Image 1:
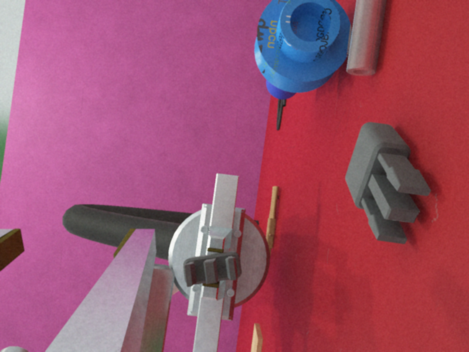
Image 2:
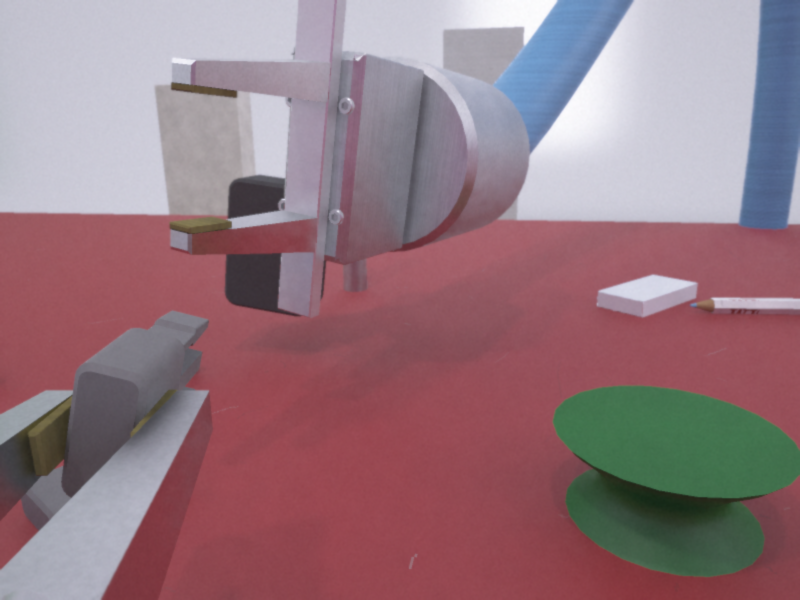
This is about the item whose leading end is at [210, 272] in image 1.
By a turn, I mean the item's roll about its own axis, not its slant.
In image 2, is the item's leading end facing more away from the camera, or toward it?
away

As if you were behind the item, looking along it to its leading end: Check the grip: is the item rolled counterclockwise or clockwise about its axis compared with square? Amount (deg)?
clockwise, 15°

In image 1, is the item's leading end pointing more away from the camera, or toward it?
toward
